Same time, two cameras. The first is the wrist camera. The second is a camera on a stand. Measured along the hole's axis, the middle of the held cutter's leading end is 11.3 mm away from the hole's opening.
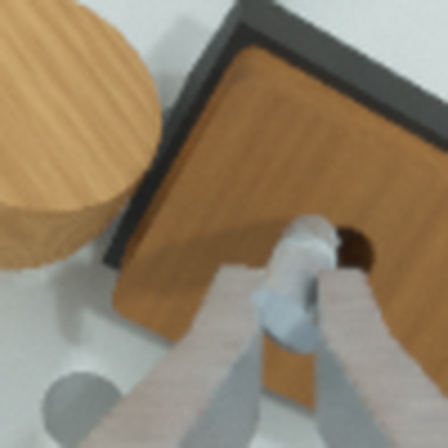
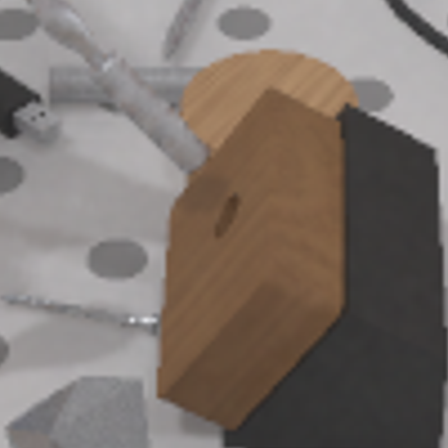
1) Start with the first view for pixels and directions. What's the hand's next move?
Tilt the held cutter's back end 19° away from the camera, pivoting on its leading end. Shift the held cutter 0.54 cm right and 0.90 cm away from the camera. Then push it straight in.
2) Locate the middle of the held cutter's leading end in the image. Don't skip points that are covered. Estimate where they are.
[310, 241]
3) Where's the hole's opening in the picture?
[340, 258]
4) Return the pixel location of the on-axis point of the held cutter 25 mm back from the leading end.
[305, 257]
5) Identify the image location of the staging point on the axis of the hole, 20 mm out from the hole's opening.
[344, 307]
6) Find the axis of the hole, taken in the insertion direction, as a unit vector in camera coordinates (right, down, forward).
[-0.04, -0.43, 0.90]
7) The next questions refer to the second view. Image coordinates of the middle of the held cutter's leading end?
[199, 163]
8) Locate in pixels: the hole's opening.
[225, 216]
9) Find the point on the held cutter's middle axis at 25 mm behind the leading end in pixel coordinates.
[133, 96]
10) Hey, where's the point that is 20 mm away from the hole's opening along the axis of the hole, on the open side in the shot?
[159, 184]
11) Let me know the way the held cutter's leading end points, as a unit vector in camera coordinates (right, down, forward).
[0.66, 0.67, 0.34]
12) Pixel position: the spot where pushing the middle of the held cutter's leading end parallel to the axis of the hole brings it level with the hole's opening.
[236, 181]
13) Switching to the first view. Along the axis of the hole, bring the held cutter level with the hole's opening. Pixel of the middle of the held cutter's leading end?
[309, 215]
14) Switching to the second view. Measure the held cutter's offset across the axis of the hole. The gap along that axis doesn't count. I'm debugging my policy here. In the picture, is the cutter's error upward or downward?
Upward
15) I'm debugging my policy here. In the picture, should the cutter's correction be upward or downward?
Downward
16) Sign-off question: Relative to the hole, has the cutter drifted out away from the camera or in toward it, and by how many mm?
Out away from the camera, 4.7 mm
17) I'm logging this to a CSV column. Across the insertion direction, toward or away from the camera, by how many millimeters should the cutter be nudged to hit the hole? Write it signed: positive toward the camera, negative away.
4.7
